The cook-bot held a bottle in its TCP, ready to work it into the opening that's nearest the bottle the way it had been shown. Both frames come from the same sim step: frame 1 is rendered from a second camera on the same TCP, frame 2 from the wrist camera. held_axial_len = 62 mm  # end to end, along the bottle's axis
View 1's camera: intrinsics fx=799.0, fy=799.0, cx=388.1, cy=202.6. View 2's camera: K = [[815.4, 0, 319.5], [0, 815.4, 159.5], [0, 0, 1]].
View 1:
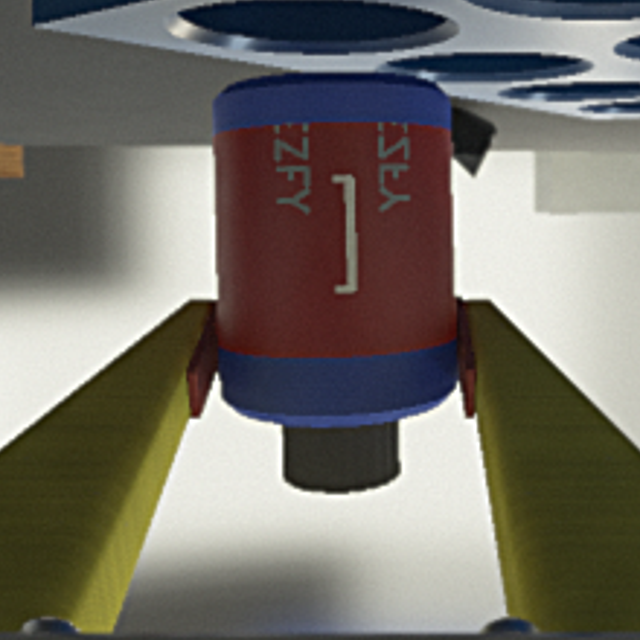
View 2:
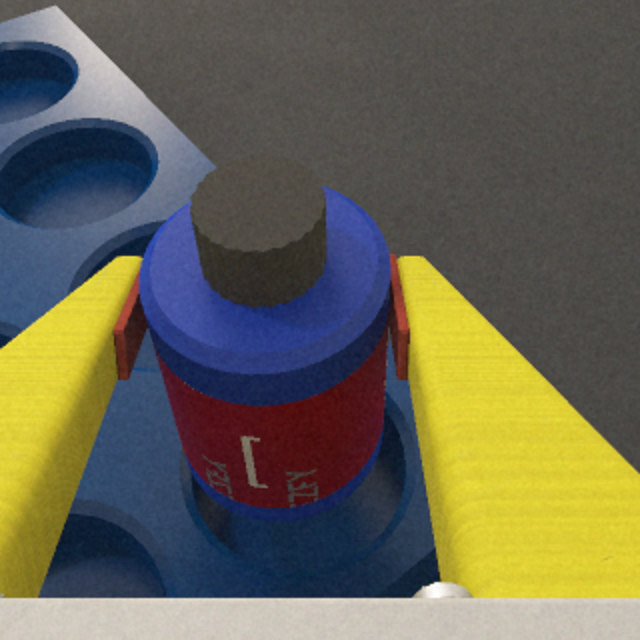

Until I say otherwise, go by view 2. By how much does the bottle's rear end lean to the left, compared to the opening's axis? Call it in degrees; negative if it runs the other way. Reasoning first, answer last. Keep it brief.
Leading end at (283, 427)
50 mm back along its center line: (264, 255)
If it were straight, that would be at (273, 246)
The difference has a component of 9.9 px to the left
At about 6.67 px/mm, that's 9.9 / 6.67 = 1.5 mm
Its rear end leans asin(1.5 / 50) = 2° that way, so its leading end points to the right
Answer: 2
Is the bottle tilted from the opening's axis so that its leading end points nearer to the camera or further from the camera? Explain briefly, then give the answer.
If it were straight, the bottle would be seen about 31° from end-on
It's seen about 29° from end-on
Its rear end leans 31 - 29 = 2° nearer to the camera, so its leading end points further from the camera
Answer: Further
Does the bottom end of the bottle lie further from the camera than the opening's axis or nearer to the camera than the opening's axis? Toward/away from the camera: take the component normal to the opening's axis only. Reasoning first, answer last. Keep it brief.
View 2: leading end at (283, 427), opening at (298, 455)
View 1: leading end at (332, 89), opening at (314, 31)
Let g be the gap along the axis, d the offset away from view 2's camera, and s the offset to the right in view 2
s ≈ -2.7 mm
In view 2 it looks 5.3 mm out along the axis: 0.49 g + 0.87 d + 0.01 s = 5.3
In view 1 it looks 9.2 mm out along the axis: 0.98 g + 0.18 d + 0.03 s = 9.2
Solving: g = 9.3 mm, d = 0.9 mm
Answer: Further
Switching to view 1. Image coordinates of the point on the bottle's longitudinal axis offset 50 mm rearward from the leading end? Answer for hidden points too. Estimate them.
(340, 399)
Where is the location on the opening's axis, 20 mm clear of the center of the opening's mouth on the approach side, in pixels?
(314, 156)
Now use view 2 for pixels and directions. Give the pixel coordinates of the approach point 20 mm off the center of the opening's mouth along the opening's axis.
(296, 398)
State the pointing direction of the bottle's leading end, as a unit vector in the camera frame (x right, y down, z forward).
[0.03, 0.73, 0.68]
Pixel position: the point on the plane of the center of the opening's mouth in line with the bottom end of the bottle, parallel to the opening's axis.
(284, 452)
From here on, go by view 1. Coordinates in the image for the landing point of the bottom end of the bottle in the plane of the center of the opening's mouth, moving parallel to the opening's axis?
(331, 32)
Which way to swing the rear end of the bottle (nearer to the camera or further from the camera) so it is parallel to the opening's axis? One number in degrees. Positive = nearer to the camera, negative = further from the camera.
-2
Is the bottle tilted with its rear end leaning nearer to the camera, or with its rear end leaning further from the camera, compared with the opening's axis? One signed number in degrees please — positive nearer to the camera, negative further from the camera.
2
